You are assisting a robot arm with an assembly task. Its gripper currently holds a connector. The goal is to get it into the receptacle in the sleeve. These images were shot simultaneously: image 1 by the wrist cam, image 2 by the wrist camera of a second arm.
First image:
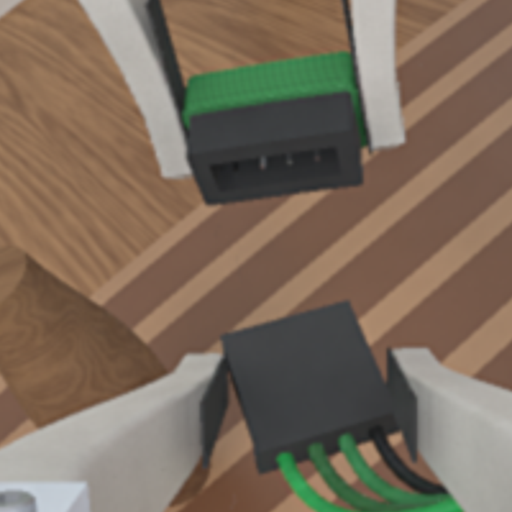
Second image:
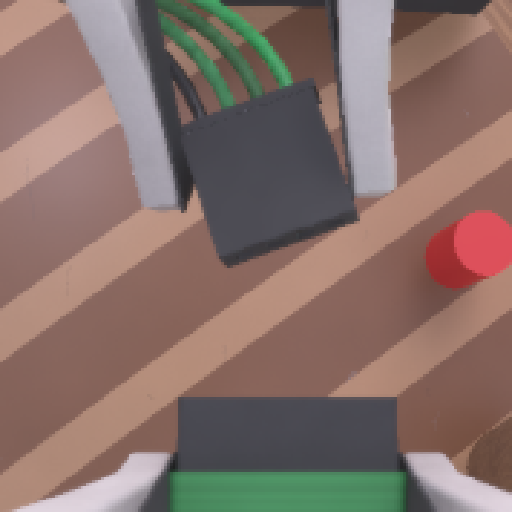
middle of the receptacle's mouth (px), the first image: (276, 169)
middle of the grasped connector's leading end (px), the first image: (285, 328)
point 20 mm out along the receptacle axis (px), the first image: (275, 242)
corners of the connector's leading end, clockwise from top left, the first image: (219, 334), (348, 298), (347, 323), (223, 357)
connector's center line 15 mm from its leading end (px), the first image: (308, 387)
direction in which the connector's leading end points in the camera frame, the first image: [-0.31, -0.78, 0.54]
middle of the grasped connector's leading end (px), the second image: (290, 239)
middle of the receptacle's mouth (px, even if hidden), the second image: (287, 403)
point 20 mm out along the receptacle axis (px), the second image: (287, 288)
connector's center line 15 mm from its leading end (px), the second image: (266, 168)
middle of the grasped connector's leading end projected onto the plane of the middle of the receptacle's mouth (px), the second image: (290, 412)
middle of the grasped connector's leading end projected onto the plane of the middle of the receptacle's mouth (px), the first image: (285, 206)
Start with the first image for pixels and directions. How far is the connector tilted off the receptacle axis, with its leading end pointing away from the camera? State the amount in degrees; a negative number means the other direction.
+3
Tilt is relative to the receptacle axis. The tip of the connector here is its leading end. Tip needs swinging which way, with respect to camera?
Toward the camera.
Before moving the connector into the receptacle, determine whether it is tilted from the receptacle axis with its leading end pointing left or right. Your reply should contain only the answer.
left
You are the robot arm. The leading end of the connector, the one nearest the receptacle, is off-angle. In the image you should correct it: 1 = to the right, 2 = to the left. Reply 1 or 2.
1
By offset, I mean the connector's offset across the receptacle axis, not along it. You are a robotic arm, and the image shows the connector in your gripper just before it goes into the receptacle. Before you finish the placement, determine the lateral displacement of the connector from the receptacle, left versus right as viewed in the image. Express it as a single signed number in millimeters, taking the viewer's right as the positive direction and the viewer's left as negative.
+2.1 mm
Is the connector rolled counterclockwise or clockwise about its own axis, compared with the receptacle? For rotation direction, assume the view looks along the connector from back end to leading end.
clockwise
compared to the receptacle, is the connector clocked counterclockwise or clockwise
clockwise
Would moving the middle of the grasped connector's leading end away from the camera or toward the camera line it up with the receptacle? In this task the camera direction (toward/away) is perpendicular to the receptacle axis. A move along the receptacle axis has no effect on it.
toward
